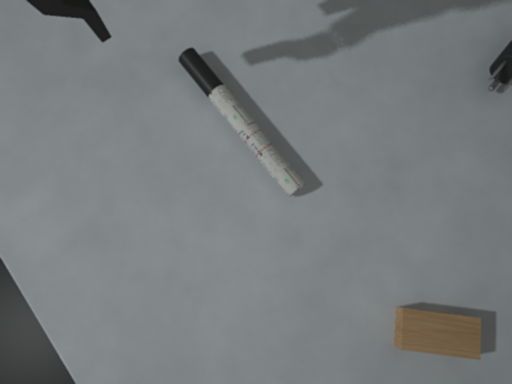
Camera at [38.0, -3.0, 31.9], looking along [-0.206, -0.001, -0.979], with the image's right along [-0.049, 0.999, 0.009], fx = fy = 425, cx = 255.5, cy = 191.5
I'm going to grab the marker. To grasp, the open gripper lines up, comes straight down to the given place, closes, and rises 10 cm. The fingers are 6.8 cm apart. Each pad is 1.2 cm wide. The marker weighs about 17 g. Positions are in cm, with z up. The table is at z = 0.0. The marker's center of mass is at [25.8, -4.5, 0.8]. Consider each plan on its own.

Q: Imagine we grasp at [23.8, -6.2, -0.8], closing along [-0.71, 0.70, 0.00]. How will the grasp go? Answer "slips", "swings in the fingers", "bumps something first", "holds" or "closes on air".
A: bumps something first

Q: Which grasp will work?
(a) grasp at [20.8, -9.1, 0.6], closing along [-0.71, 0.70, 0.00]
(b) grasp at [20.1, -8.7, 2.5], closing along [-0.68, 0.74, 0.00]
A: (a)
